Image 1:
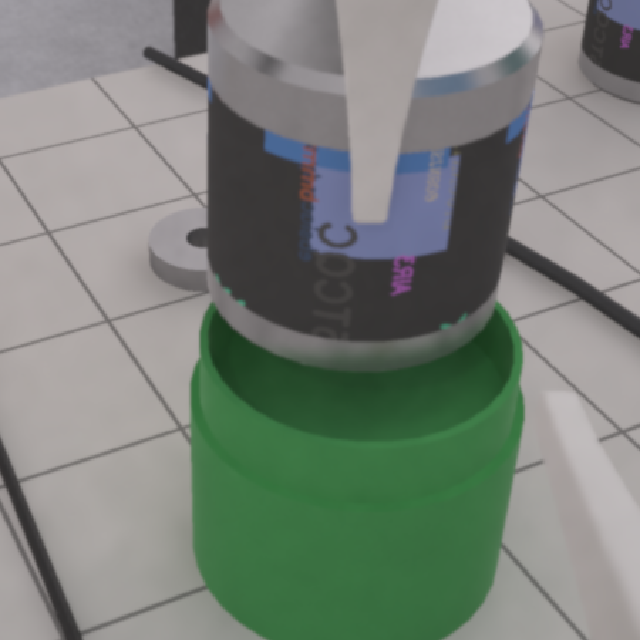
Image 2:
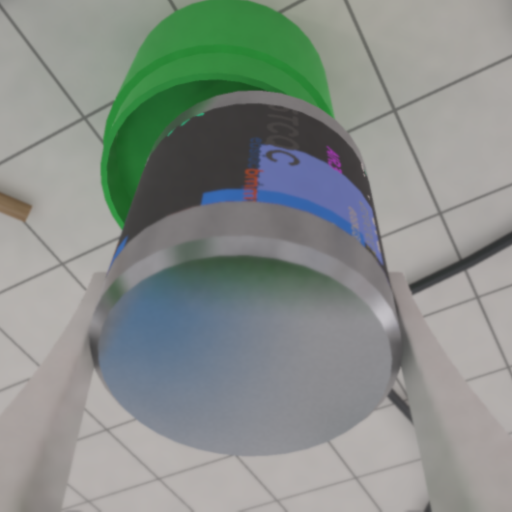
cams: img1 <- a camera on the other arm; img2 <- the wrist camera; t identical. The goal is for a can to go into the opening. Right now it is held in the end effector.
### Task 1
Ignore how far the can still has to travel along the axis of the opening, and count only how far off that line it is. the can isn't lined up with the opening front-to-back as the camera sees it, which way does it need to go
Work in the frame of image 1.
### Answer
forward, toward the camera
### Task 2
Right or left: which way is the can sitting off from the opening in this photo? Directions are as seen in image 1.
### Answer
left
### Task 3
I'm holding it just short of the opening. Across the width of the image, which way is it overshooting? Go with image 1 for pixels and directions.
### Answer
To the left.
